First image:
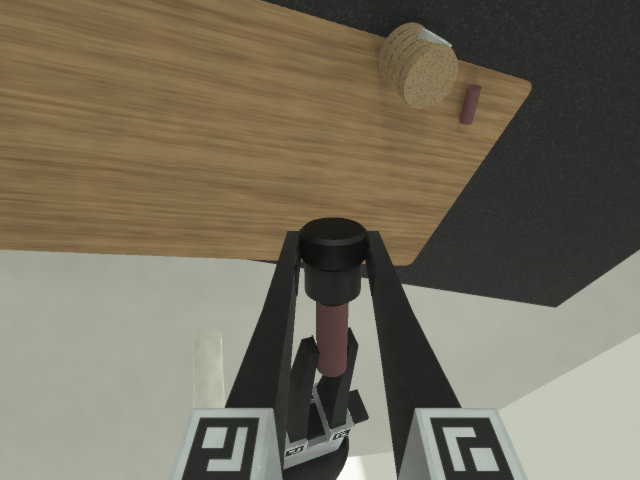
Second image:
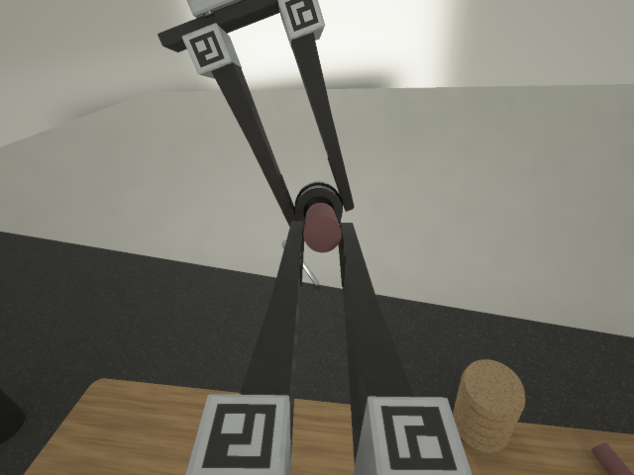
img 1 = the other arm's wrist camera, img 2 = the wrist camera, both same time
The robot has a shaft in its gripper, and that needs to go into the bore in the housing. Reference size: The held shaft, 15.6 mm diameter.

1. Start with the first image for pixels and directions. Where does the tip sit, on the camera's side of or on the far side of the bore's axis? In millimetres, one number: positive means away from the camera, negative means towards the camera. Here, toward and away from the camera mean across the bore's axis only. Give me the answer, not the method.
2
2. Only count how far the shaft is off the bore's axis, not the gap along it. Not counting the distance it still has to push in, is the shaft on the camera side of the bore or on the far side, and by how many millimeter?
On the far side, 2 mm.
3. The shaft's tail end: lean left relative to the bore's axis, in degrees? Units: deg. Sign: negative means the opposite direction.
0
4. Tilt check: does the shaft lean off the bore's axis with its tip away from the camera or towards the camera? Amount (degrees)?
0°
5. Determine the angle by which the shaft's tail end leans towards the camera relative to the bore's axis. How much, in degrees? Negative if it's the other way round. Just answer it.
0
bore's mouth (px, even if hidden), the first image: [332, 289]
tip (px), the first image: [332, 296]
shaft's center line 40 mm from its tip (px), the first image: [331, 362]
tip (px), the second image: [320, 217]
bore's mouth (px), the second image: [319, 211]
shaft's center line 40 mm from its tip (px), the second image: [322, 233]
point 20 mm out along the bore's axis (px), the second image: [319, 217]
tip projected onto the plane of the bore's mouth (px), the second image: [320, 215]
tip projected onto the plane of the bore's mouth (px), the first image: [332, 286]
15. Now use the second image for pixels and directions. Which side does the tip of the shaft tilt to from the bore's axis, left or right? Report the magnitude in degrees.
0°
